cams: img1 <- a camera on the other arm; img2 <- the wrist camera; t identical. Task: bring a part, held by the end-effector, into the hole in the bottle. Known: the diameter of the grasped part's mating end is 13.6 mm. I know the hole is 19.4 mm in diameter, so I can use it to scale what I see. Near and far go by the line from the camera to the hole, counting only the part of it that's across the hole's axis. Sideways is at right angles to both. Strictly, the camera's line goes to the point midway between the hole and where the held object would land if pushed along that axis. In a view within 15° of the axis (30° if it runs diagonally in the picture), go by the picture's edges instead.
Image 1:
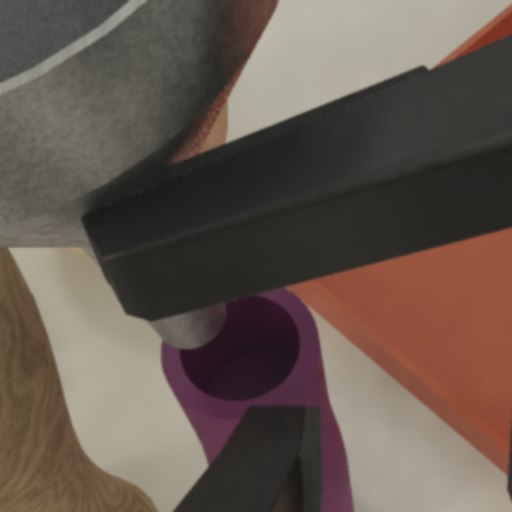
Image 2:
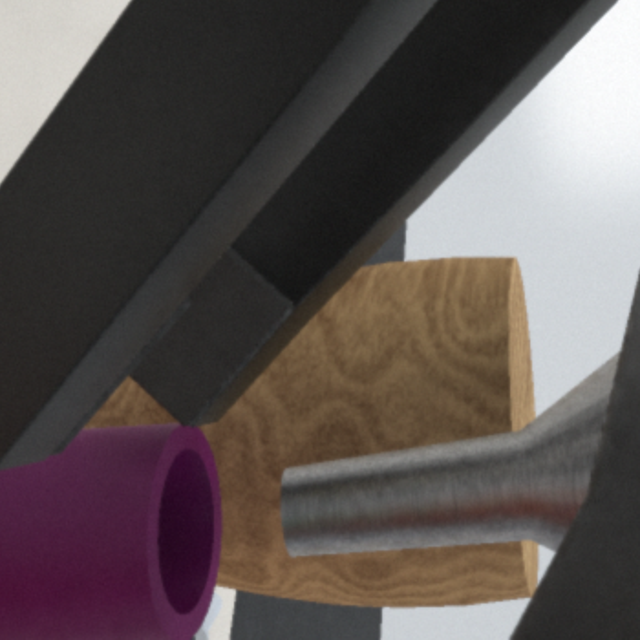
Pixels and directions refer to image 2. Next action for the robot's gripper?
Swing the part's back end 3° down in the image and 4° toward the camera, pivoting on its tip. Shift the part 5.4 mm toward the camera. Then slide it straight in.
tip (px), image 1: [190, 315]
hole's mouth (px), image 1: [239, 346]
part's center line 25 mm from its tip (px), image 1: [130, 220]
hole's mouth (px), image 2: [187, 529]
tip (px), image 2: [289, 511]
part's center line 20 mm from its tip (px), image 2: [448, 493]
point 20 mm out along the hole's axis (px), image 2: [351, 520]
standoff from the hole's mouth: 11.0 mm
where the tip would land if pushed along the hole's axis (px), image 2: [203, 516]
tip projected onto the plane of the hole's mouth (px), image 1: [205, 350]
